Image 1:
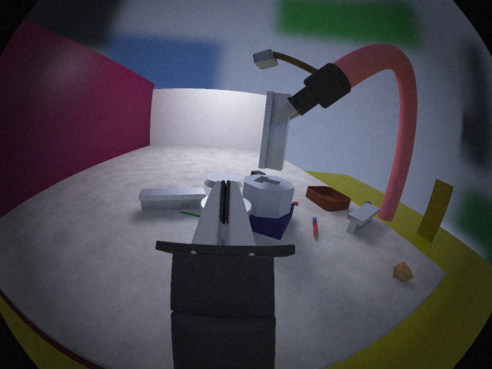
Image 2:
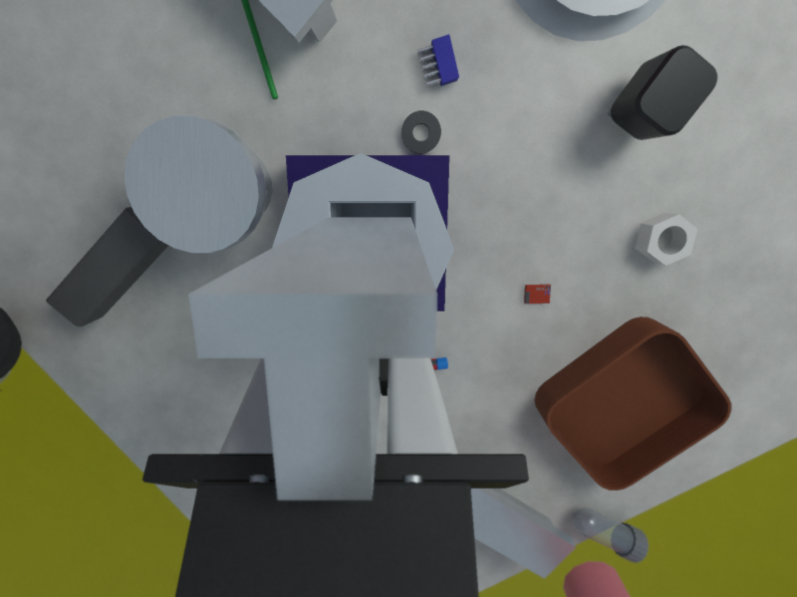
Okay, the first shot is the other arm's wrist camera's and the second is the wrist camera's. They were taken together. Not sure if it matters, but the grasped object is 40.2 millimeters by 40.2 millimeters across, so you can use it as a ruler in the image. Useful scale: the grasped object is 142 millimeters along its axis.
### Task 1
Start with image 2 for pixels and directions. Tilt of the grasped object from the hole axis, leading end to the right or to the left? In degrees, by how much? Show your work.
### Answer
Leading end at (370, 257)
50 mm back along its center line: (362, 281)
If it were straight, that would be at (362, 281)
The difference has a component of 0.2 px to the right
At about 2.59 px/mm, that's 0.2 / 2.59 = 0.1 mm
Its rear end leans asin(0.1 / 50) = 0° that way
So: 0°
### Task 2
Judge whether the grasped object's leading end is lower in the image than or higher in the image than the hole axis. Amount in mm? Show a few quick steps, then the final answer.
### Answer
Leading end at (370, 257), hole at (372, 244)
Gap along the axis ≈ 25.8 mm
Pushed straight in, it lands at (373, 249)
Its miss has a component of 4.7 px toward the bottom of the picture
Scale that way ≈ 1.78 px/mm
Offset = 4.7 / 1.78 = 2.6 mm
So: 2.6 mm lower
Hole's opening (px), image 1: (268, 180)
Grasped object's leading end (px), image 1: (271, 168)
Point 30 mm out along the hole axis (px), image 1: (270, 165)
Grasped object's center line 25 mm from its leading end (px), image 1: (273, 155)
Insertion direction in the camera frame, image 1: [-0.10, 0.94, 0.32]
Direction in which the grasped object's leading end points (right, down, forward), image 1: [-0.10, 0.94, 0.31]
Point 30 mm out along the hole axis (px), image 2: (369, 254)
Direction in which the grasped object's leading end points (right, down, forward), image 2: [0.00, -0.27, 0.96]
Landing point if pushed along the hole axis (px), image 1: (269, 180)
